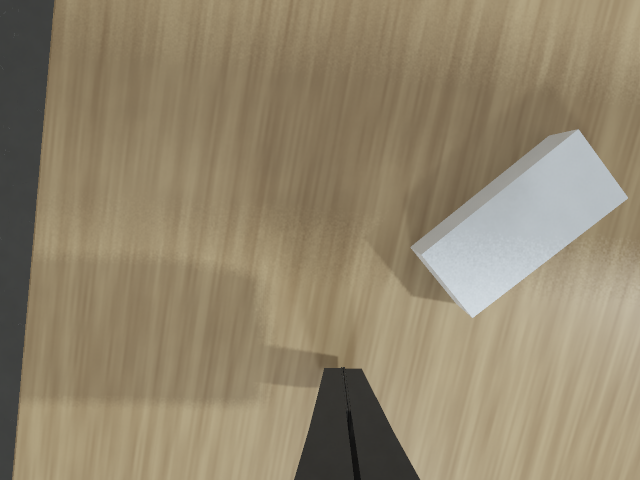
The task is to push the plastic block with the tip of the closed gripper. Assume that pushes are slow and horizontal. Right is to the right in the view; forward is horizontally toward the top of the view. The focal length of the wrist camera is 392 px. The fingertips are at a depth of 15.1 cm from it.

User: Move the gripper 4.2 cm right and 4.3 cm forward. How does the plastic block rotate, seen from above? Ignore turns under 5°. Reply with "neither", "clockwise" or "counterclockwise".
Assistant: neither
